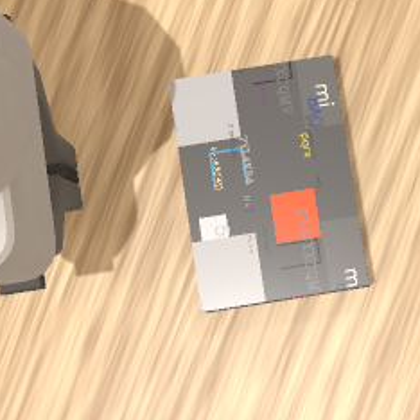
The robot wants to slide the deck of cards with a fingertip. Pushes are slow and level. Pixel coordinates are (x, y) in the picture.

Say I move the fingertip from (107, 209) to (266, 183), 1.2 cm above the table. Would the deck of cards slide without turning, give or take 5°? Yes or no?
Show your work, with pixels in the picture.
In the picture, it goes mostly right.
The center of mass is at (269, 184).
The push's line passes through the center of mass.
Pushing right, through the center of mass, slides it with almost no turn.
Answer: Yes
